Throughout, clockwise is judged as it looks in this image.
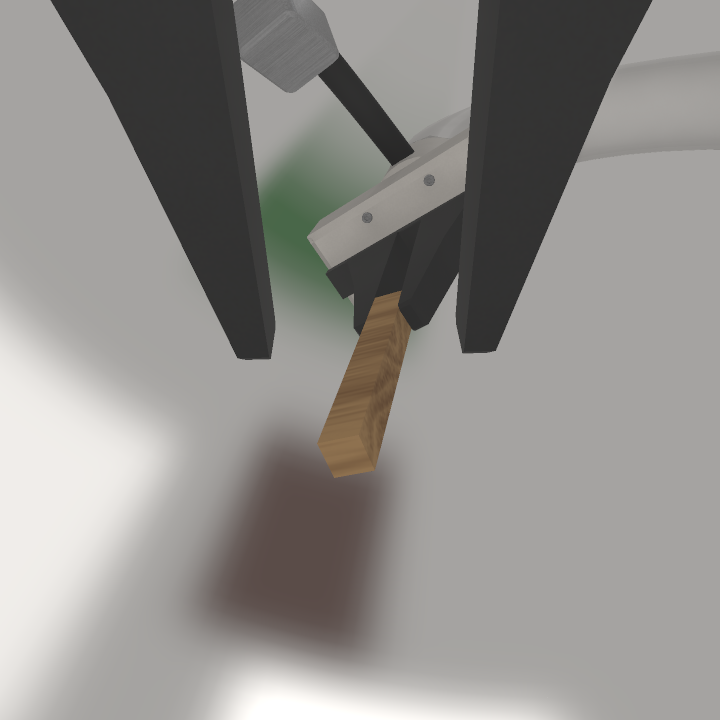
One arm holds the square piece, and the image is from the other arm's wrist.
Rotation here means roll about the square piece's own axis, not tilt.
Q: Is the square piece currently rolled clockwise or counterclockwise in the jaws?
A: Clockwise
